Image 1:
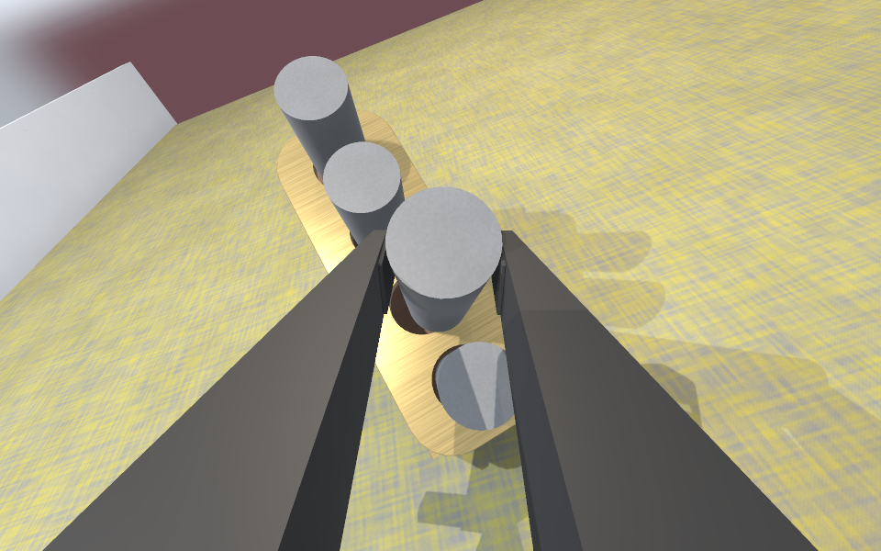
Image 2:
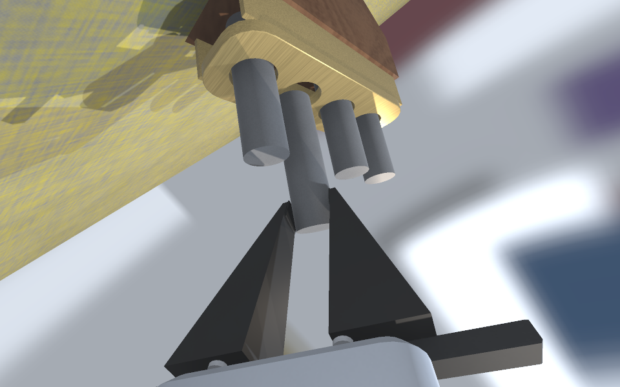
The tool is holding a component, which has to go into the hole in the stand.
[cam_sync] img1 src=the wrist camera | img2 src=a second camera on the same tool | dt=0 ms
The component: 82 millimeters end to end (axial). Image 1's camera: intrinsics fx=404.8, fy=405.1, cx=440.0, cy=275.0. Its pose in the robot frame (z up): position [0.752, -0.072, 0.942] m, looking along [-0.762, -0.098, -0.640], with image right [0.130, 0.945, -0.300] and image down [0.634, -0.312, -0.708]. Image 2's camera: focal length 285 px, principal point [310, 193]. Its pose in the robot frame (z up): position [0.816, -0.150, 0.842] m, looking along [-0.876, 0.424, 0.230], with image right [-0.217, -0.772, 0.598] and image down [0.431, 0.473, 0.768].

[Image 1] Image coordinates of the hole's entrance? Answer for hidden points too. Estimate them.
[422, 301]
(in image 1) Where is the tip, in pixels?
[437, 302]
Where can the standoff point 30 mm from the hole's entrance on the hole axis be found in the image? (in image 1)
[420, 287]
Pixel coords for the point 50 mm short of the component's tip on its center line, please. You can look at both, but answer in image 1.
[440, 275]
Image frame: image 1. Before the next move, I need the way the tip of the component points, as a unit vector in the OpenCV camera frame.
[-0.02, 0.21, 0.98]
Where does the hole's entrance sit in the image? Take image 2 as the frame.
[300, 96]
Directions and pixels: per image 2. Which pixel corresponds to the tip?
[291, 102]
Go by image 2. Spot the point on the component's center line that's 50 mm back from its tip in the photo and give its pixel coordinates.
[306, 174]
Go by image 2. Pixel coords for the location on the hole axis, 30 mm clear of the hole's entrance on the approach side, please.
[309, 137]
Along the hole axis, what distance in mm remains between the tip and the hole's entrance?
2.7 mm
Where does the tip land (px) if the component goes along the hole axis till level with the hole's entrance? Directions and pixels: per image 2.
[291, 98]
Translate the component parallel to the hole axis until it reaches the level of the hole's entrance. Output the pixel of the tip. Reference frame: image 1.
[437, 303]
